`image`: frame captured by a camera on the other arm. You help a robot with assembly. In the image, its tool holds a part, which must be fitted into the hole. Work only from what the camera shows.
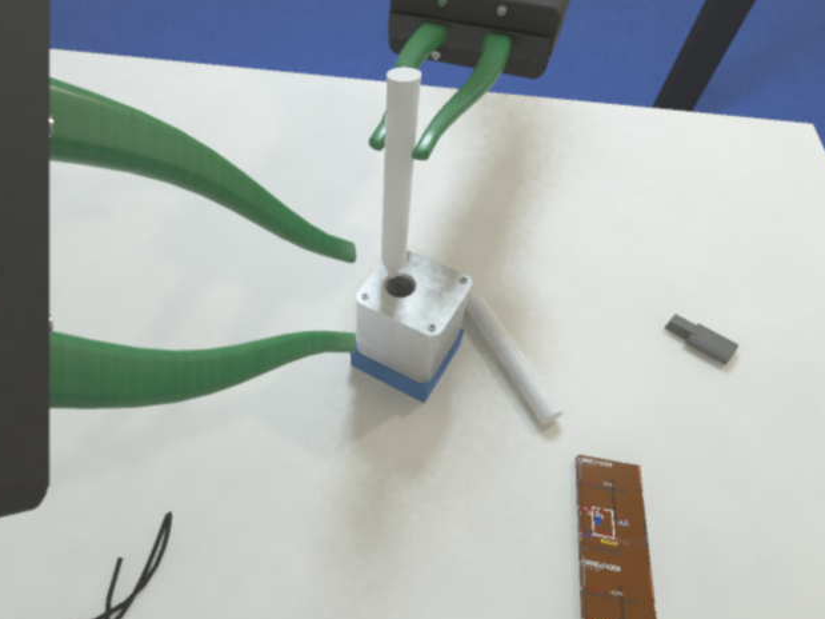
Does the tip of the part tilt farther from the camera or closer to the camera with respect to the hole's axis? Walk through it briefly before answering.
Tip at (392, 275)
50 mm back along its center line: (396, 200)
If it were straight, that would be at (397, 208)
The difference has a component of 7.9 px farther from the camera
At about 1.32 px/mm, that's 7.9 / 1.32 = 6.0 mm
Its tail end leans asin(6.0 / 50) = 7° that way, so its tip points closer to the camera
Answer: Closer
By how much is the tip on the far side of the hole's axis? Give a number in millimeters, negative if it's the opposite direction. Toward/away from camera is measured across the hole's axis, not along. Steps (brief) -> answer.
Tip at (392, 275), hole at (399, 285)
Gap along the axis ≈ 1.0 mm
Pushed straight in, it lands at (392, 277)
Its miss has a component of 7.5 px farther from the camera
Scale that way ≈ 1.29 px/mm
Offset = 7.5 / 1.29 = 5.8 mm
Answer: 5.8
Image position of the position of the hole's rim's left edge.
(385, 284)
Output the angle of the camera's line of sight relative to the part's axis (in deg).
49
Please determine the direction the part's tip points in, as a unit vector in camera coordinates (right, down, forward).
[0.03, 0.64, 0.76]
